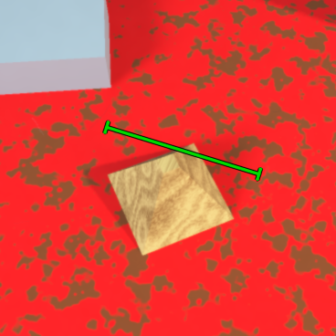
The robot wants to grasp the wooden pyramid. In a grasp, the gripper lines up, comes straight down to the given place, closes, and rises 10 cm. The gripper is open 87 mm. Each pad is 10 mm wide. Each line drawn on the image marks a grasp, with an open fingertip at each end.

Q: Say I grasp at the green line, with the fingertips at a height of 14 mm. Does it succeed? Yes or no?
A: No
